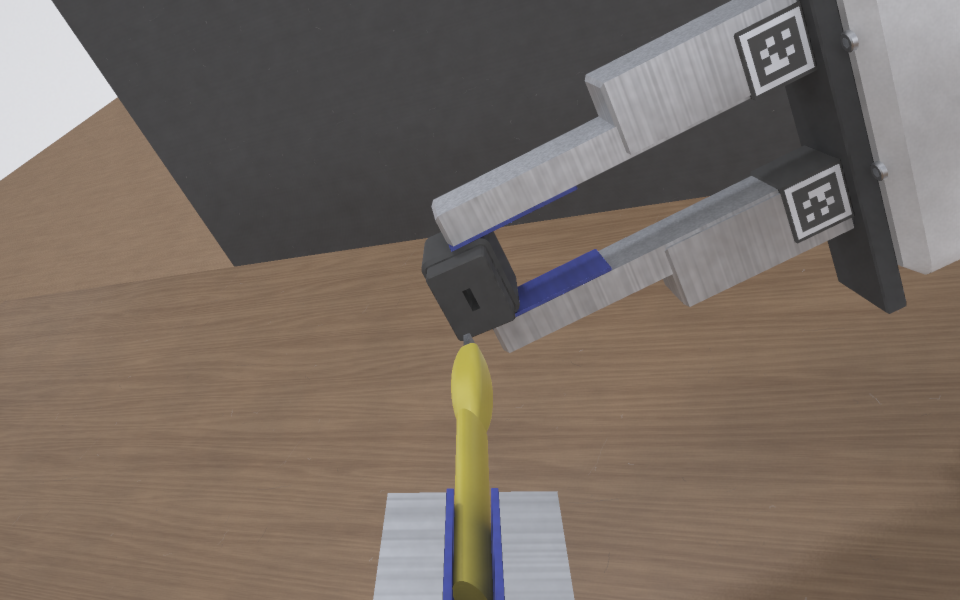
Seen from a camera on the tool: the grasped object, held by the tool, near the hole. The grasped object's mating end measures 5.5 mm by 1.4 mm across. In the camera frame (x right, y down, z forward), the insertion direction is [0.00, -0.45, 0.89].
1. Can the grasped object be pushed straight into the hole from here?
Yes. It's lined up and straight, so slide it straight in.
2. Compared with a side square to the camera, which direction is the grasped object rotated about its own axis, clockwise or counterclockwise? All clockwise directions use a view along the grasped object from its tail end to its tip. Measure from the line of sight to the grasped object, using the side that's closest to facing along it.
counterclockwise
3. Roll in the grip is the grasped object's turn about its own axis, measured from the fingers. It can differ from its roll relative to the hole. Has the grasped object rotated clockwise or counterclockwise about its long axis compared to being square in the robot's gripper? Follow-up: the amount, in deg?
counterclockwise, 25 degrees
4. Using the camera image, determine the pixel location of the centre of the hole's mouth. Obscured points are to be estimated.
(471, 299)
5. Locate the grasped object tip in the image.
(471, 343)
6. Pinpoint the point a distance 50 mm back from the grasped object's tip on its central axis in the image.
(472, 496)
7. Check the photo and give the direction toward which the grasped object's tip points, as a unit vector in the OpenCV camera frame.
[0.00, -0.45, 0.89]
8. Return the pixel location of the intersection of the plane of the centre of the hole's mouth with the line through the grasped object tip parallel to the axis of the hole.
(471, 299)
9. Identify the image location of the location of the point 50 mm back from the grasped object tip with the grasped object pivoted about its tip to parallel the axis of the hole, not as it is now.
(473, 497)
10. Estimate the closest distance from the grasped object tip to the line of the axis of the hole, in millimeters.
0 mm
